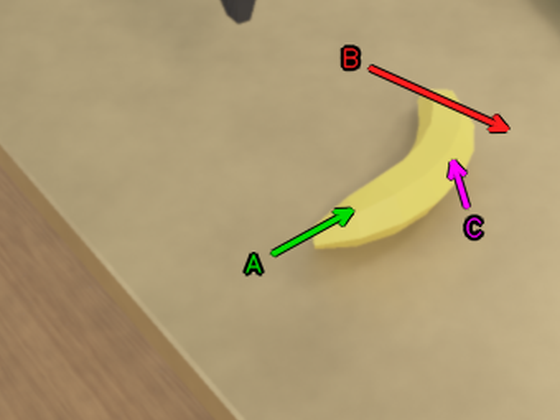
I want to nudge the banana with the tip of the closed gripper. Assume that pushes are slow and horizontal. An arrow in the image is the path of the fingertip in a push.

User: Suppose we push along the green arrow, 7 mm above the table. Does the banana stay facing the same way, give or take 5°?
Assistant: Yes.
